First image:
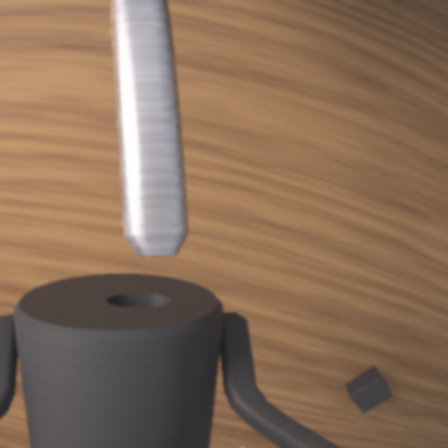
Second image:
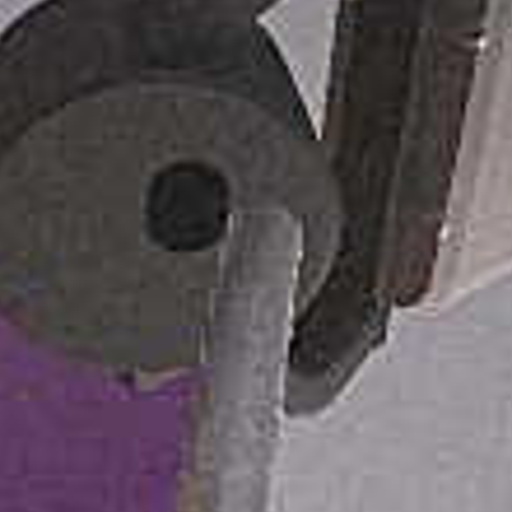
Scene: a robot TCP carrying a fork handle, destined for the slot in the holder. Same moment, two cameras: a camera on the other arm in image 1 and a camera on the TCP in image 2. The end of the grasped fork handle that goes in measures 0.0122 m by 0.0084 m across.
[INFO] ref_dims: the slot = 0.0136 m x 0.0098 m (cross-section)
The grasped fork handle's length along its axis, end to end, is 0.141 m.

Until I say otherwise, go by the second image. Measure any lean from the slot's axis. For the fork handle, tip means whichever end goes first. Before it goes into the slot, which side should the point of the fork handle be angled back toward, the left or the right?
It should be angled back toward the left.
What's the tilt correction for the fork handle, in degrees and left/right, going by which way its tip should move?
13° left
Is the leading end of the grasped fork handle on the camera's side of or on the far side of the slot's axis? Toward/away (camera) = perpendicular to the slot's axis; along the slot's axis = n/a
Camera's side
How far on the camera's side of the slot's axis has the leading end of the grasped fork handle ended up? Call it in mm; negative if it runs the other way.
1.1
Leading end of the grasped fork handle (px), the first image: [157, 255]
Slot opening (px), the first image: [138, 300]
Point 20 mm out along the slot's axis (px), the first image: [138, 205]
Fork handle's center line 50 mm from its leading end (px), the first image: [141, 22]
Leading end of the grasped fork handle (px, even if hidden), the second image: [264, 228]
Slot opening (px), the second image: [187, 207]
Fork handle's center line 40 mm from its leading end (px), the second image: [230, 445]
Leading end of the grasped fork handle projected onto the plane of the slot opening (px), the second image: [250, 185]
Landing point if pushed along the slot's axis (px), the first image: [156, 310]
